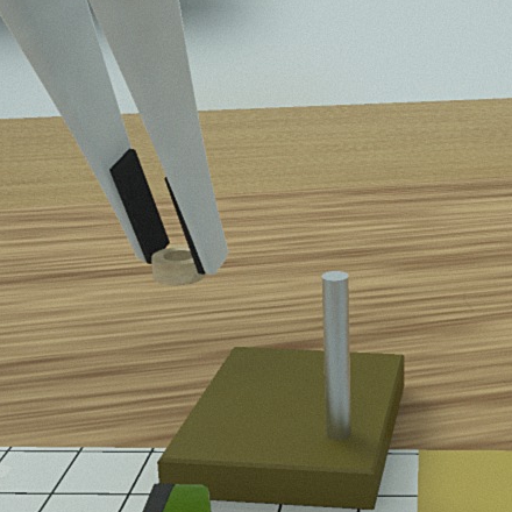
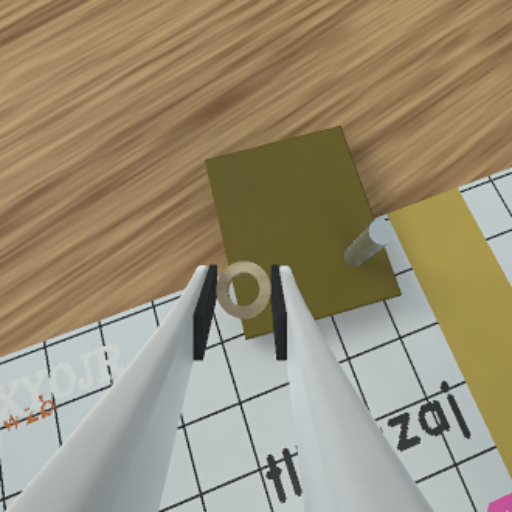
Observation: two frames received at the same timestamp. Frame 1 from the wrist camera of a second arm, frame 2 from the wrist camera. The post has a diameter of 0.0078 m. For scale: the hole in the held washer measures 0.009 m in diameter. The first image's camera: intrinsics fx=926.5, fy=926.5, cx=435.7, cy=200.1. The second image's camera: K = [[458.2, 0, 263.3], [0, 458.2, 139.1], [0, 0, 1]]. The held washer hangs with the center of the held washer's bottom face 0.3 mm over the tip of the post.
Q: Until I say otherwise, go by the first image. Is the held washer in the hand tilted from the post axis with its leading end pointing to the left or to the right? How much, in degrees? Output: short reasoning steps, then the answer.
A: Leading end at (180, 275)
10 mm back along its center line: (178, 243)
If it were straight, that would be at (177, 243)
The difference has a component of 0.8 px to the right
At about 3.6 px/mm, that's 0.8 / 3.6 = 0.2 mm
Its tail end leans asin(0.2 / 10) = 1° that way, so its leading end points to the left
=> left, 1°
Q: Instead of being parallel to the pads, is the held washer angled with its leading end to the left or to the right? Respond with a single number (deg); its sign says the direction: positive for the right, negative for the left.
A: +1
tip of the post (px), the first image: (335, 275)
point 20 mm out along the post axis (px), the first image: (333, 210)
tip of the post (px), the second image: (381, 231)
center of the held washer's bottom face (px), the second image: (244, 290)
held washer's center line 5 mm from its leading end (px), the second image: (243, 289)
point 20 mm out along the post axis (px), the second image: (398, 217)
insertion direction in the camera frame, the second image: [0.02, 0.38, 0.92]
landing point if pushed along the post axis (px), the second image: (244, 291)
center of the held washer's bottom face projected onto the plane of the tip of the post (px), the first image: (180, 277)
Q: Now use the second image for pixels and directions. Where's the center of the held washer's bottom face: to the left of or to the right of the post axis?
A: left
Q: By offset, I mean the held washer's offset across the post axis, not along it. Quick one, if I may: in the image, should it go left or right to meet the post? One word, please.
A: right
